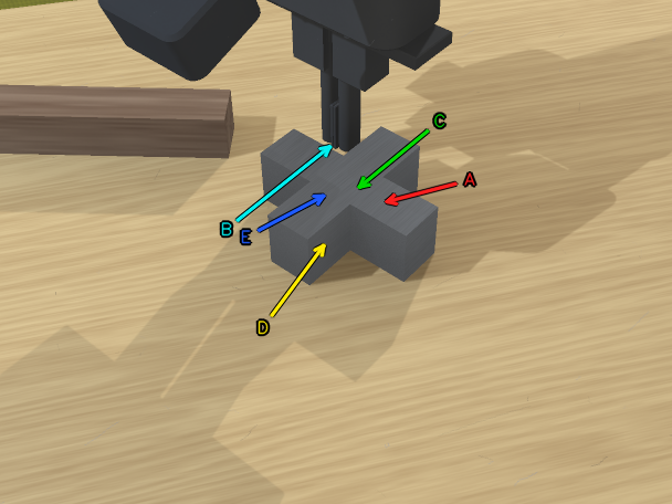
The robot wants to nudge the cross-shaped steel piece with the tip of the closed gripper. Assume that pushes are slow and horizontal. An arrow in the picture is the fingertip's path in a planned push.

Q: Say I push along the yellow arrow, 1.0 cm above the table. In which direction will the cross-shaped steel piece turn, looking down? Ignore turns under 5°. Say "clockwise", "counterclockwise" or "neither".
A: neither
